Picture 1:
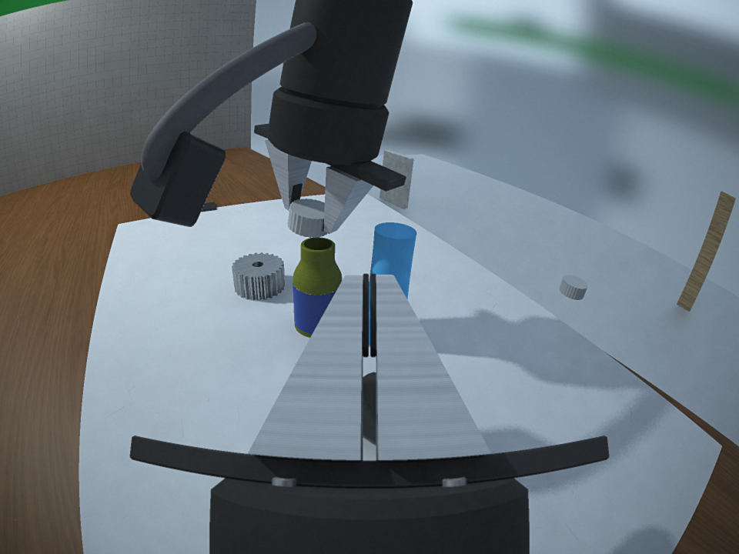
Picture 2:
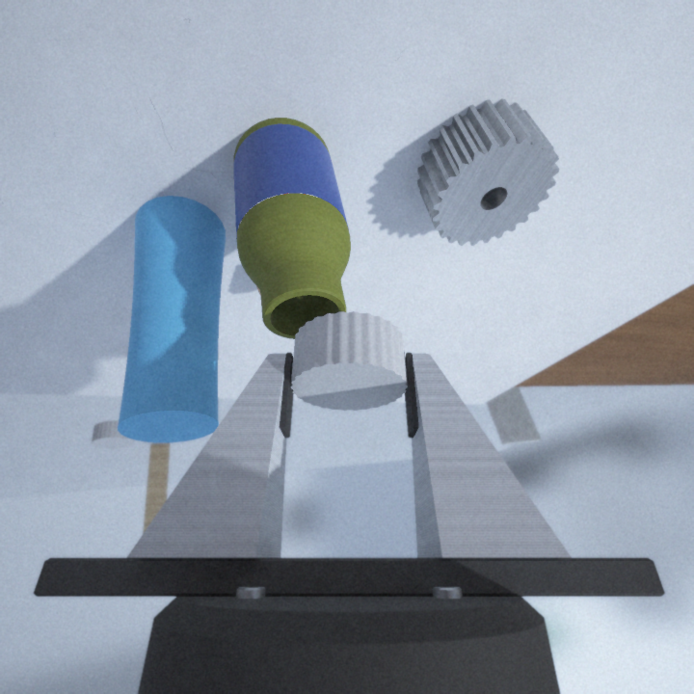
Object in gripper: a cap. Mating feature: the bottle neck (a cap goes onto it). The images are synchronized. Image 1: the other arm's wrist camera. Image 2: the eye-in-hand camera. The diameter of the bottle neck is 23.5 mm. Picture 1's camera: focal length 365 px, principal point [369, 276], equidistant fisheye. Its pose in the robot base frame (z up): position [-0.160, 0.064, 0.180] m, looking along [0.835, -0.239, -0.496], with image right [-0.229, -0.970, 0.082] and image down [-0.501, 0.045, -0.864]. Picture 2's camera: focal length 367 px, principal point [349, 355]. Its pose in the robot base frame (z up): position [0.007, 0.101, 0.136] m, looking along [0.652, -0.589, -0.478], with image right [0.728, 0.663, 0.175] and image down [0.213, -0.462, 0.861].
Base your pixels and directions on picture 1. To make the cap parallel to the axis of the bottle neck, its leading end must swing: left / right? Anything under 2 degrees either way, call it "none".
right
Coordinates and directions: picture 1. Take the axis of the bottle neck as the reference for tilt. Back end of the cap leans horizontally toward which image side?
Right
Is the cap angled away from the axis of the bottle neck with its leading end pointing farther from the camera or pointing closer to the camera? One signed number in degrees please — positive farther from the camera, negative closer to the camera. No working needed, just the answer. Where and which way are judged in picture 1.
7
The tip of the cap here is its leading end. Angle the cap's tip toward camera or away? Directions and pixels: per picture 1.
toward
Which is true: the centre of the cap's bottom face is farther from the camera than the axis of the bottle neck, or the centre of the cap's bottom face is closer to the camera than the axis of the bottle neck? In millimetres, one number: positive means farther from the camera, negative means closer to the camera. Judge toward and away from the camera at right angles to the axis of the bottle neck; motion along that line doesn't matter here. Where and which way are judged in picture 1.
9
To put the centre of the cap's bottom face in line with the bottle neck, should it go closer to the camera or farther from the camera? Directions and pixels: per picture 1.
closer
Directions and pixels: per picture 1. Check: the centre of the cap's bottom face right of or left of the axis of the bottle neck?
left
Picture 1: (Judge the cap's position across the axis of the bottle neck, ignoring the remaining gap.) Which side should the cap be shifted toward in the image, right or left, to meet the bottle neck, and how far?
Right, 6 mm
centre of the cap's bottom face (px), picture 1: [308, 226]
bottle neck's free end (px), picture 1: [318, 244]
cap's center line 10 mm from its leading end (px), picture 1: [310, 213]
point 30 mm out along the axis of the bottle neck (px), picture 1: [319, 201]
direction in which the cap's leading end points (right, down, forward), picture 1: [-0.22, 0.79, 0.57]
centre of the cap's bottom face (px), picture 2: [349, 343]
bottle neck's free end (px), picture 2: [305, 317]
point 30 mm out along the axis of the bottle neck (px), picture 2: [320, 418]
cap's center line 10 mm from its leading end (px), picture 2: [349, 376]
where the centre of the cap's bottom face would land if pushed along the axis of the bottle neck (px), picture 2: [343, 316]
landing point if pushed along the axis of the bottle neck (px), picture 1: [308, 238]
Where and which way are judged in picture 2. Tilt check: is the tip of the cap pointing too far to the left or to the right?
right
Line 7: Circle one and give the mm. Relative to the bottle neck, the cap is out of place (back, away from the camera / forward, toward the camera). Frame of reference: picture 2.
Back, away from the camera, 3 mm
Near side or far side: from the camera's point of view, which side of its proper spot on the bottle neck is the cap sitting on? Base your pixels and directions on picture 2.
Far side
